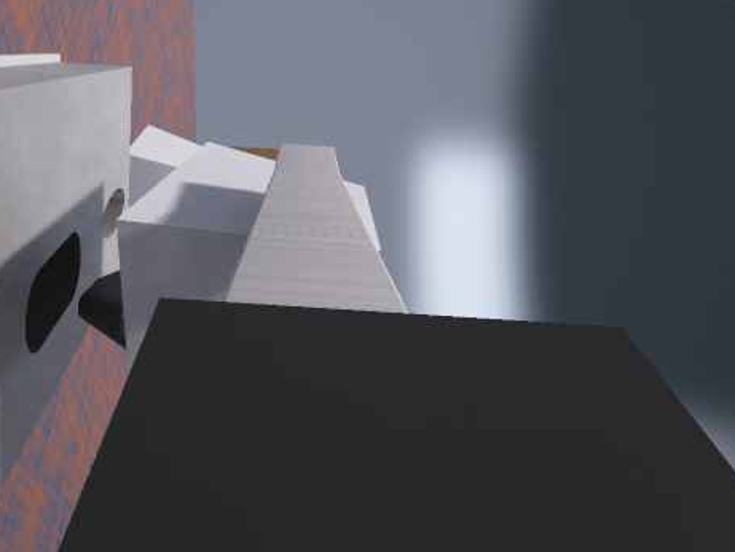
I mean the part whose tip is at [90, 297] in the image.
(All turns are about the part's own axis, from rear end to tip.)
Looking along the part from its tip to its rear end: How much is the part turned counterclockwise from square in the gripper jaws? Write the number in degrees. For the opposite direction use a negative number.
10

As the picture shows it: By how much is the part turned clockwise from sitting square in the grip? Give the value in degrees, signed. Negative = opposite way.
10

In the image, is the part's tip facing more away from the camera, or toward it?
away

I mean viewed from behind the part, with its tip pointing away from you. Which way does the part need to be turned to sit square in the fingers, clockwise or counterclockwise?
counterclockwise
